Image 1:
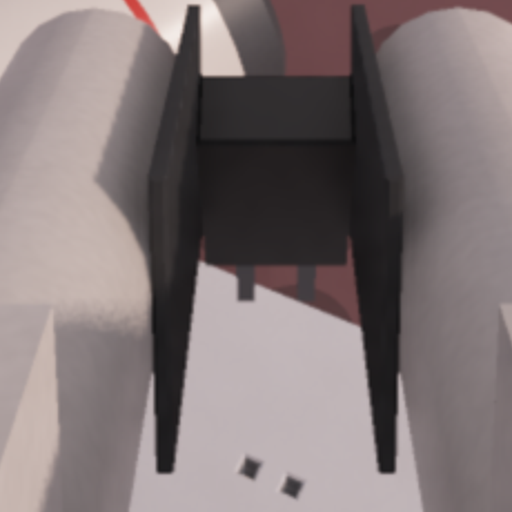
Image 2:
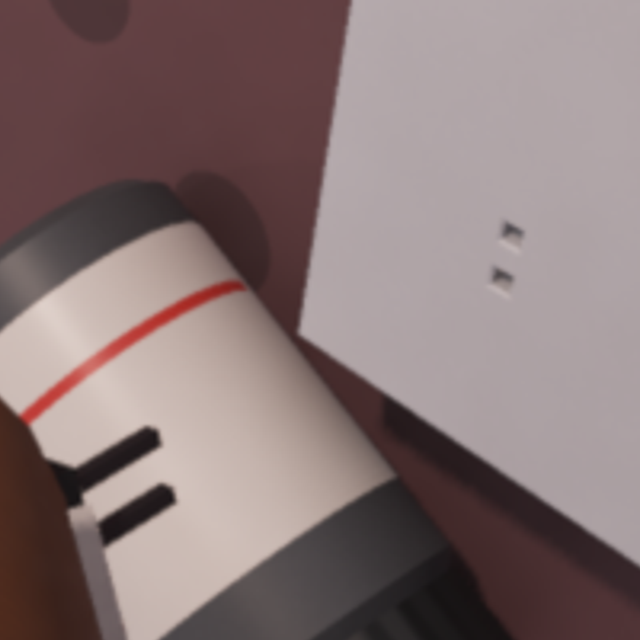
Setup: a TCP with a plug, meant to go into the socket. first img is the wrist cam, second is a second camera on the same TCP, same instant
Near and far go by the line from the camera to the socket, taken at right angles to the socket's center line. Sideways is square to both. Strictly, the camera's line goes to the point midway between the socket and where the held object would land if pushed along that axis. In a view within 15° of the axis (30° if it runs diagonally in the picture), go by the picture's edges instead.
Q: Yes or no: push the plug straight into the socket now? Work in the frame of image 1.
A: No. Turn the plug 24 deg clockwise, as seen from its back end. Then push it straight in.

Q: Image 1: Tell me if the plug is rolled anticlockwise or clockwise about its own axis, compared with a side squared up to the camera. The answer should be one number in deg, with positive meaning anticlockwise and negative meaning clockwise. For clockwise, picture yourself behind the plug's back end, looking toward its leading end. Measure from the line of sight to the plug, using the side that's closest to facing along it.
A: 0
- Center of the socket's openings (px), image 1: (270, 476)
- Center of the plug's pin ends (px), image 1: (276, 293)
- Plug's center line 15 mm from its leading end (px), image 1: (276, 200)
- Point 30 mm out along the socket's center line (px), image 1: (274, 355)
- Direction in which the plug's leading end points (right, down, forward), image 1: [0.00, 0.63, 0.78]
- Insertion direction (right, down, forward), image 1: [-0.02, 0.63, 0.78]
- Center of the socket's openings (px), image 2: (505, 259)
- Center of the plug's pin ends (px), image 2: (161, 464)
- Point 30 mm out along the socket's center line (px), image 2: (271, 397)
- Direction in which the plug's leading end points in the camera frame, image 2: [0.80, -0.37, 0.47]
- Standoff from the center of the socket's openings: 42.6 mm
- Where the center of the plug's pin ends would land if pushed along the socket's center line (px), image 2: (507, 260)
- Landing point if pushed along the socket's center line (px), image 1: (269, 478)
